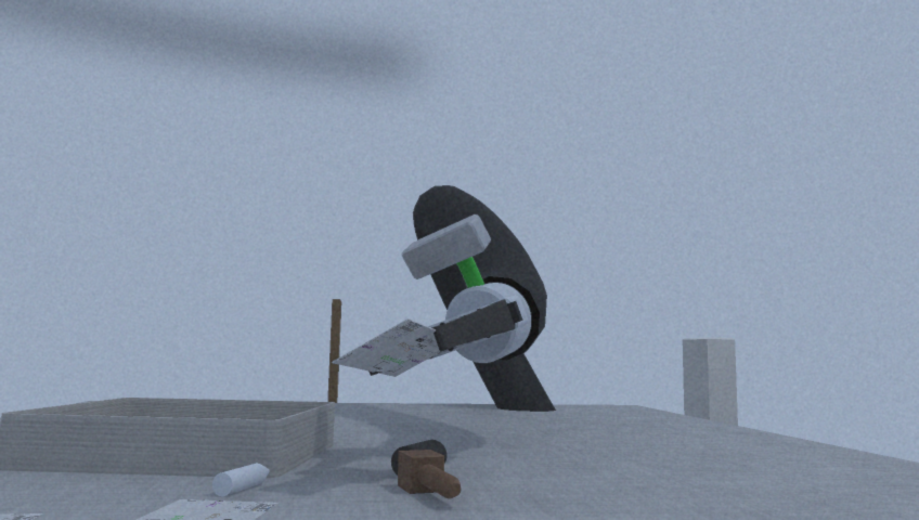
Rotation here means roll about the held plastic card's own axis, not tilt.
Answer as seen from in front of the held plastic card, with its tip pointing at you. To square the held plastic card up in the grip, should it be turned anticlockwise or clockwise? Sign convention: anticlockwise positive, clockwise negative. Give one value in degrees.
-12
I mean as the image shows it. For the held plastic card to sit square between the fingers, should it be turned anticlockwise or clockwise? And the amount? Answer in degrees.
12° clockwise
